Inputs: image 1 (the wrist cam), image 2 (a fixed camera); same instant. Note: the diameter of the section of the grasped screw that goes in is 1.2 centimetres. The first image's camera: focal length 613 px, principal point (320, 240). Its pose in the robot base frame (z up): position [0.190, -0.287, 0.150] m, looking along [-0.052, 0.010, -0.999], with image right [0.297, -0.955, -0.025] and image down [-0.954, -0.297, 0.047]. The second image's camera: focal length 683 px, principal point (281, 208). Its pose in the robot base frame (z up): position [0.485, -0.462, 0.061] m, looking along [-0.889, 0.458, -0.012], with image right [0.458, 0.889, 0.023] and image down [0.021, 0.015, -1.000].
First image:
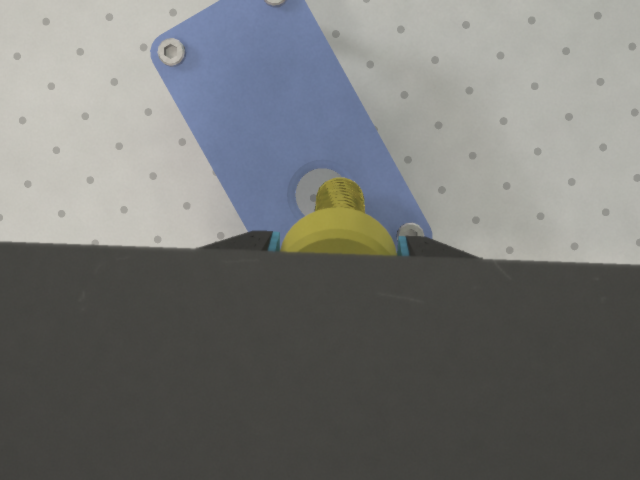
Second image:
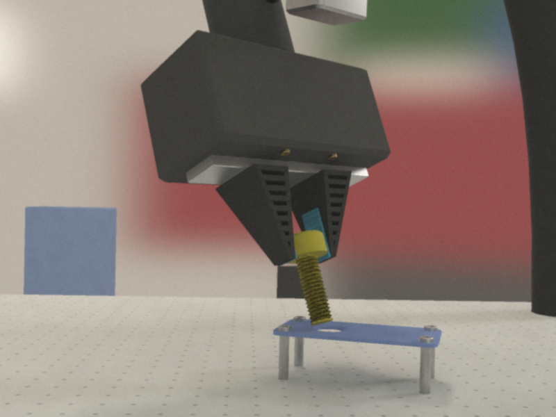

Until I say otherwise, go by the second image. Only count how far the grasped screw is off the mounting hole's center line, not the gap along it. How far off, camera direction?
2.6 mm too close to the camera.
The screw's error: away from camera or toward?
Toward the camera.
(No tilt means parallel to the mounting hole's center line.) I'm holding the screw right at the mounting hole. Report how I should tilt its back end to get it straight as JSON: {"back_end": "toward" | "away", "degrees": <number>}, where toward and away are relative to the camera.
{"back_end": "toward", "degrees": 16}
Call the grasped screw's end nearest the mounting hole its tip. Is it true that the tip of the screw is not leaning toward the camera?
No
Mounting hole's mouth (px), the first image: (322, 195)
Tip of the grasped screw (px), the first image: (340, 199)
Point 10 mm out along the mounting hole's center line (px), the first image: (321, 193)
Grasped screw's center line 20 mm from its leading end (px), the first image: (339, 232)
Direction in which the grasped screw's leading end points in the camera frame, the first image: [0.04, -0.42, 0.91]
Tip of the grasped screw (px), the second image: (322, 322)
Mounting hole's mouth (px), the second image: (329, 328)
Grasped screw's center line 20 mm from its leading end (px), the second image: (312, 283)
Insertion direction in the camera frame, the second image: [-0.02, 1.00, 0.01]
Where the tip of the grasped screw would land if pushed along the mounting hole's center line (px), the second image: (321, 329)
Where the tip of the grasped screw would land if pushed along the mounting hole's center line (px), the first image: (340, 199)
